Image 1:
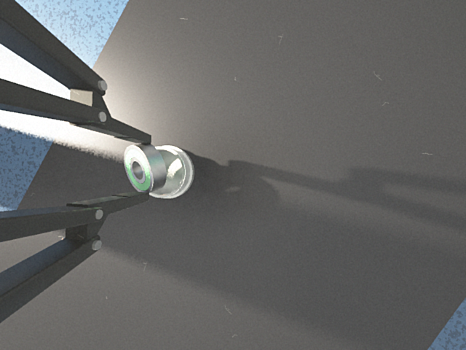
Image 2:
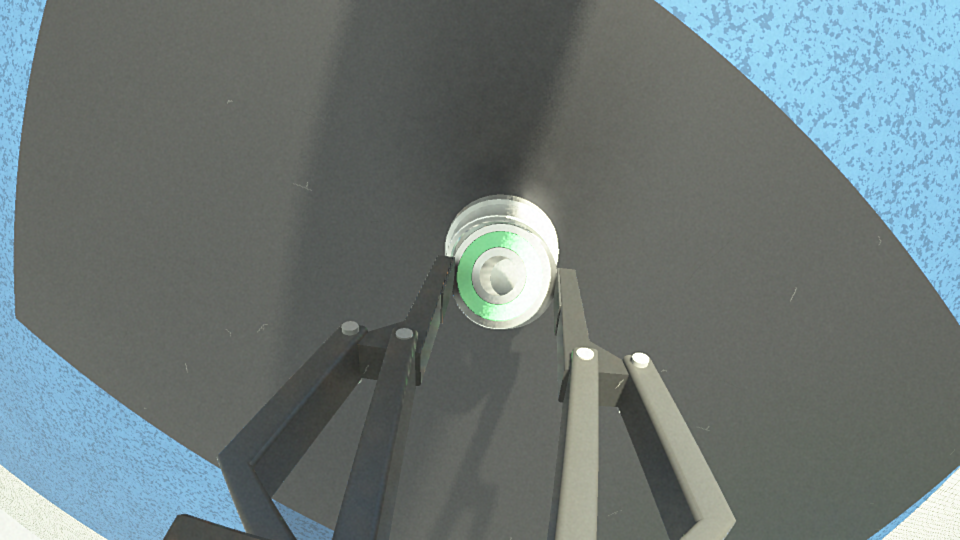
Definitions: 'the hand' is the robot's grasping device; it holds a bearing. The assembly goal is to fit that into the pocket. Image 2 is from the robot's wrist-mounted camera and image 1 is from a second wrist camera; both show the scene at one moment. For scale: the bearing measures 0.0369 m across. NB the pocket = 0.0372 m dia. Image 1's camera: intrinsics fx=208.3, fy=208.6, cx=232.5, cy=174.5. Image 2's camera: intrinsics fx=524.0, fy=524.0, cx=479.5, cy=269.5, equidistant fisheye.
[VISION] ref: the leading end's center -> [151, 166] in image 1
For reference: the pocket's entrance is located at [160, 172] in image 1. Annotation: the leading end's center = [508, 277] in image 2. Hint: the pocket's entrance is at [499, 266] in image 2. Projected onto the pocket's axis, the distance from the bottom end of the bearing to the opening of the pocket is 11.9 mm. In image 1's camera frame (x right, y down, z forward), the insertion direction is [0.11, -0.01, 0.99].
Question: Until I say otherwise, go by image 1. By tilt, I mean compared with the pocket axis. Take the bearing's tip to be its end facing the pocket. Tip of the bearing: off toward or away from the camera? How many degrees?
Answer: Toward, 31°
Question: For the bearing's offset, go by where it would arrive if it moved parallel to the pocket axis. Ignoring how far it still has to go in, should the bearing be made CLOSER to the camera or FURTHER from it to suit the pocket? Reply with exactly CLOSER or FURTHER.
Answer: CLOSER
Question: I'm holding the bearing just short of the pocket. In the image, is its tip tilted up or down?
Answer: Up
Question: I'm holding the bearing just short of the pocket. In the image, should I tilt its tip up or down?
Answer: Down
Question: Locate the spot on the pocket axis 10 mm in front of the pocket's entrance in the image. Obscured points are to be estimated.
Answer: [154, 172]
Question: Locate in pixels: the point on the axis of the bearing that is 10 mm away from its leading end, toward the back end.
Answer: [139, 170]
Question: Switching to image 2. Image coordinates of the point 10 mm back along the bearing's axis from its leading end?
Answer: [499, 276]
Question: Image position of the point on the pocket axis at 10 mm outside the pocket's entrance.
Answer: [497, 278]
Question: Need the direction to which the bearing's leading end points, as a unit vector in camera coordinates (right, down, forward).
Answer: [0.35, 0.08, 0.93]
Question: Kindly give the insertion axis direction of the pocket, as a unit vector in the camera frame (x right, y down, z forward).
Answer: [0.11, -0.46, 0.88]
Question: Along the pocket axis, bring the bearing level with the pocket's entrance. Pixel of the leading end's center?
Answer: [509, 263]
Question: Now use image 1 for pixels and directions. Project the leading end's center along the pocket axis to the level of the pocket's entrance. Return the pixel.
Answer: [158, 167]
